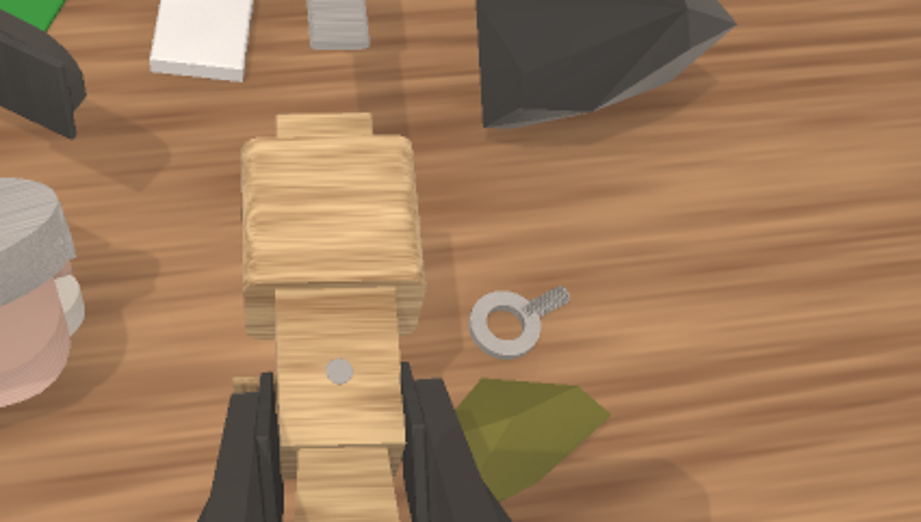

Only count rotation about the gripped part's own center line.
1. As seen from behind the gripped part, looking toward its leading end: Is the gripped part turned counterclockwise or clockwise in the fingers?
clockwise
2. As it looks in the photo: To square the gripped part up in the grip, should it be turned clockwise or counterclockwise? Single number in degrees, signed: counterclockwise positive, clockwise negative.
4.3
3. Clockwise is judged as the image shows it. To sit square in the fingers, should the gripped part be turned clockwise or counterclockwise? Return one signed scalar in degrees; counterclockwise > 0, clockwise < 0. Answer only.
4.3
